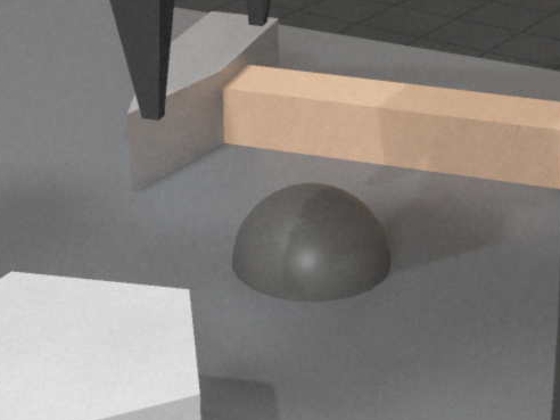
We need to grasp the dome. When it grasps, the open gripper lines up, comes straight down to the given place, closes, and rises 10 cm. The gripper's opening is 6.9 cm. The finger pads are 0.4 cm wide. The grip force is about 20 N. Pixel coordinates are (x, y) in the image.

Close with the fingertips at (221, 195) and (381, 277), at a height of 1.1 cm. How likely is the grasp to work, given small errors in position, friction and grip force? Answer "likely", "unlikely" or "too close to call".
too close to call
